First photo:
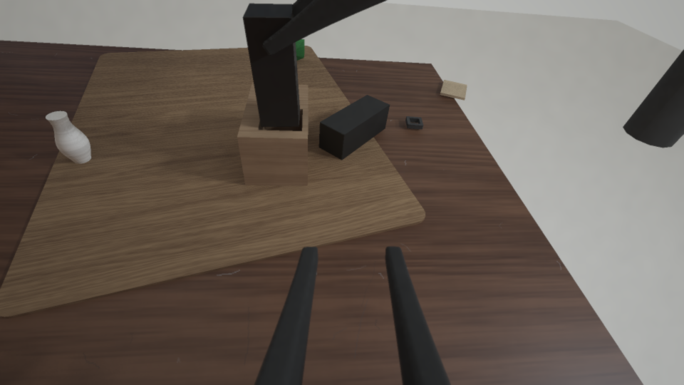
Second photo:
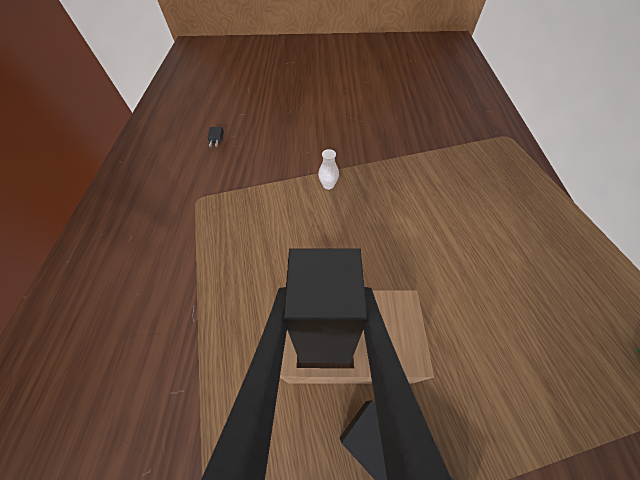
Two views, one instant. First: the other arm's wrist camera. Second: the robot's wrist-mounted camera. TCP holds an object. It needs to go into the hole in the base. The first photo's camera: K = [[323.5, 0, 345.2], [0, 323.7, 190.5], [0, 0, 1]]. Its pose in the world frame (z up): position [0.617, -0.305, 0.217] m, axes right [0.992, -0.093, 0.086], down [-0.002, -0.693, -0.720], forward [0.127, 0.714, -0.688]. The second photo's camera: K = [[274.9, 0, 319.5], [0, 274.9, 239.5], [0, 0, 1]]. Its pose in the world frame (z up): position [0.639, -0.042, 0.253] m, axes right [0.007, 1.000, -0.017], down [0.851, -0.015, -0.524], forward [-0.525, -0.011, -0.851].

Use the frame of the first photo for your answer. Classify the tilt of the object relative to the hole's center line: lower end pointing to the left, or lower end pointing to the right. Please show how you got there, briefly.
Lower end at [281, 117]
50 mm back along its center line: [275, 62]
If it were straight, that would be at [278, 62]
The difference has a component of 3.1 px to the left
At about 1.27 px/mm, that's 3.1 / 1.27 = 2.4 mm
Its rear end leans asin(2.4 / 50) = 3° that way, so its lower end points to the right
Answer: right
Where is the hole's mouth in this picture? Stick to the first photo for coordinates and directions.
[281, 119]
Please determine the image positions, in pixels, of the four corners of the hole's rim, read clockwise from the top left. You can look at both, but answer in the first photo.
[262, 107], [302, 109], [302, 131], [257, 130]
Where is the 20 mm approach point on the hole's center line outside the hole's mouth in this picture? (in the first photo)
[280, 99]
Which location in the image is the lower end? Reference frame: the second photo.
[325, 337]
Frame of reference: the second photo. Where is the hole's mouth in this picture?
[325, 338]
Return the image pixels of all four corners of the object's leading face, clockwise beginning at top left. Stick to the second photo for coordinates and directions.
[302, 314], [347, 314], [349, 362], [300, 362]
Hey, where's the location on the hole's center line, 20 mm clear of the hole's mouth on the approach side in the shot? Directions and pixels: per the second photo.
[325, 331]
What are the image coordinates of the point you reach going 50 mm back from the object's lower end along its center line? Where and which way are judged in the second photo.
[325, 312]
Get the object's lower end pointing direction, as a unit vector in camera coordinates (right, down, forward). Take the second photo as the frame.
[0.02, 0.57, 0.82]
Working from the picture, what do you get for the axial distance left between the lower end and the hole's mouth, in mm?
1.9 mm
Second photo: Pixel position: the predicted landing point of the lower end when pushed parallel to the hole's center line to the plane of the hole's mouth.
[325, 338]
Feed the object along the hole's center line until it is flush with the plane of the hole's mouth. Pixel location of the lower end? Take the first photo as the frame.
[281, 119]
